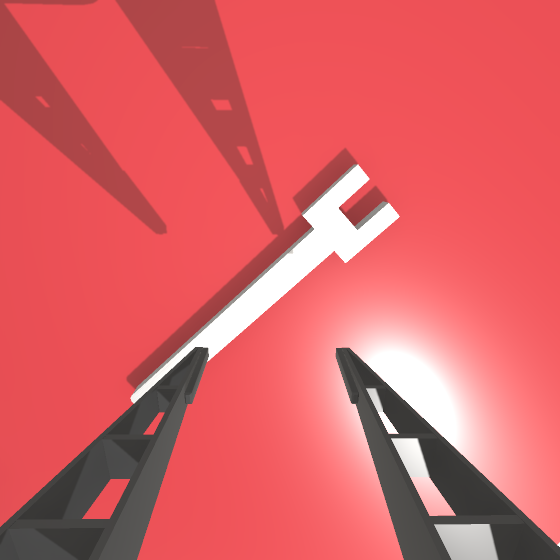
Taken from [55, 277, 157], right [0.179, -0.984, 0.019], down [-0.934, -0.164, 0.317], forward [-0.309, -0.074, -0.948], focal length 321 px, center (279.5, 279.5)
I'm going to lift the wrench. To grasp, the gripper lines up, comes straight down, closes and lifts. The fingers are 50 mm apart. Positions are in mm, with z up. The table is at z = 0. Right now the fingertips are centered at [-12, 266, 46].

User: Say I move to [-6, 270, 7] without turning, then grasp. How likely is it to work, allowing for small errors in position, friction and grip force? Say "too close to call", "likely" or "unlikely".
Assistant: too close to call
